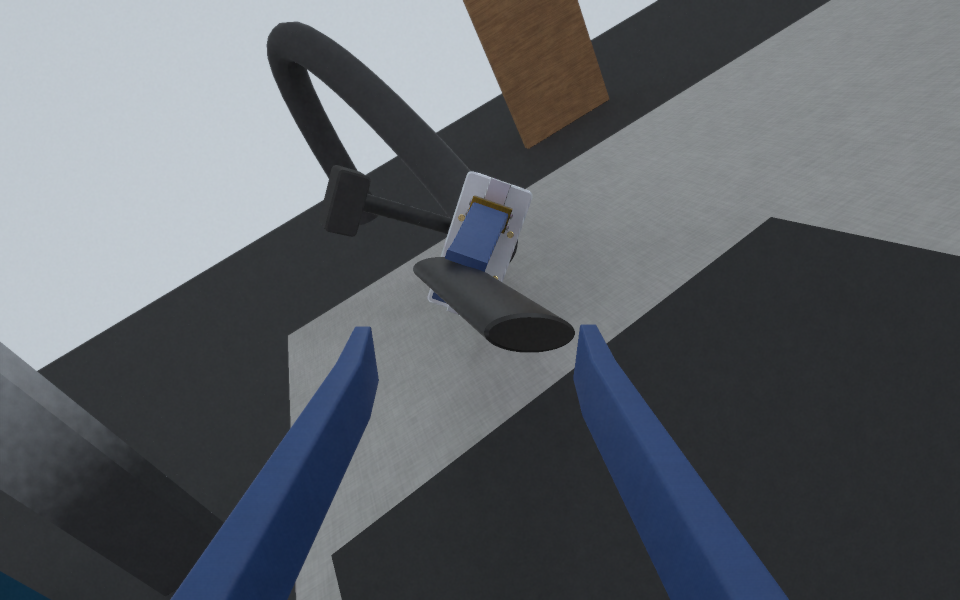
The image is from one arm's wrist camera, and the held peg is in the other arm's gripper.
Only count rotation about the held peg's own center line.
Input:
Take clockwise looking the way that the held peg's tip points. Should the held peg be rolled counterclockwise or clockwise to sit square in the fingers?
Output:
counterclockwise
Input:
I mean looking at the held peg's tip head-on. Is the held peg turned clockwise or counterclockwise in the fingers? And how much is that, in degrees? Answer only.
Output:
counterclockwise, 9°
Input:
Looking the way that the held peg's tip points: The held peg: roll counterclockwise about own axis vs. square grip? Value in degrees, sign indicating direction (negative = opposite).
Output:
-9
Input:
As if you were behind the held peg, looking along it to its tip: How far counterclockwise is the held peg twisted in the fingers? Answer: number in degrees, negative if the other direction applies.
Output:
-9
